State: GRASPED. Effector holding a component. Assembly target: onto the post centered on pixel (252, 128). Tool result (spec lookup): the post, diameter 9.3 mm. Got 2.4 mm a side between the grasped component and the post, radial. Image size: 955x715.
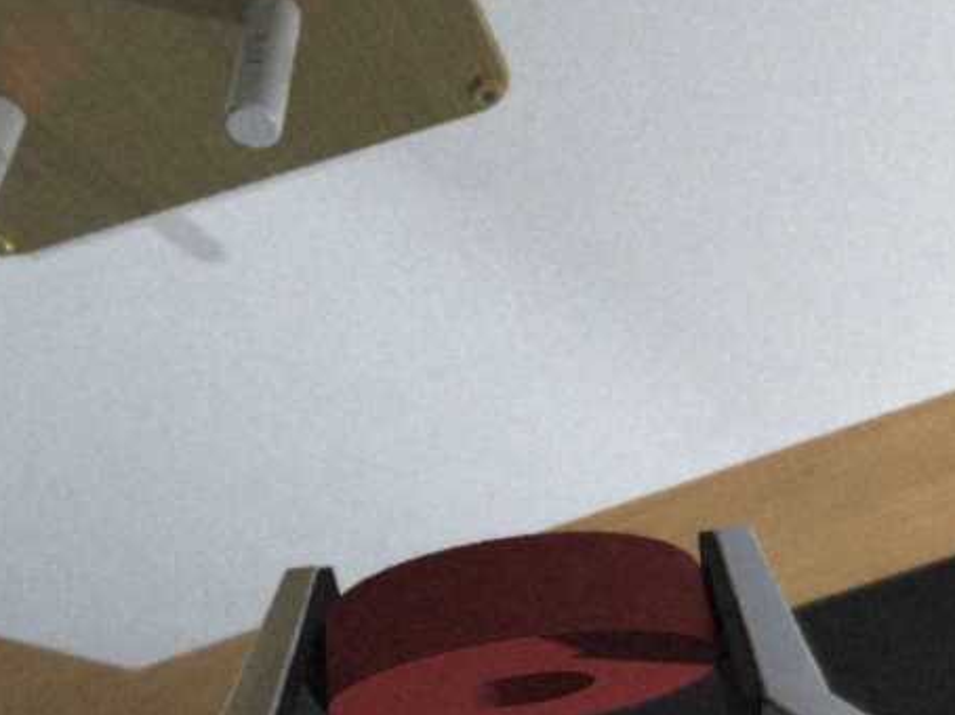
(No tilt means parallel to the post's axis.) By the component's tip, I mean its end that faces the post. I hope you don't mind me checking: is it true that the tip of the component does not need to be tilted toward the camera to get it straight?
Yes

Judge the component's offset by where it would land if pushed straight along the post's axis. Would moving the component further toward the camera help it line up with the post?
No

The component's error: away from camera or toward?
Toward the camera.

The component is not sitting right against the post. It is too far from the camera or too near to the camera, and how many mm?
Too near to the camera, by 13.8 mm.

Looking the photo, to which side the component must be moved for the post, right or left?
Left

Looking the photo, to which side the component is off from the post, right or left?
Right

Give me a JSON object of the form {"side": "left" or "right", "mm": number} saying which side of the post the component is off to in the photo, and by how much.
{"side": "right", "mm": 38.7}

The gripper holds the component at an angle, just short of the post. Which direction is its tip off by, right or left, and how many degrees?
Left, 6 degrees

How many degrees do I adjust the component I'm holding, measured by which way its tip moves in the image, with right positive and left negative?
6°
